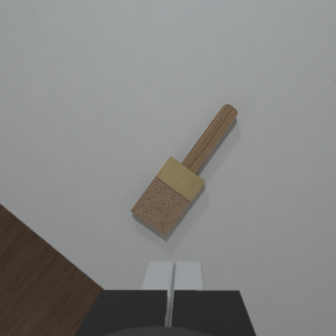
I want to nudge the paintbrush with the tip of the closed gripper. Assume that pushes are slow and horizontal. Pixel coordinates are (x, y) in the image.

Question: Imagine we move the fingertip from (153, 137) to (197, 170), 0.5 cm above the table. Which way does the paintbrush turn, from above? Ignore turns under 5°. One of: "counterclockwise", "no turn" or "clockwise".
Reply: clockwise
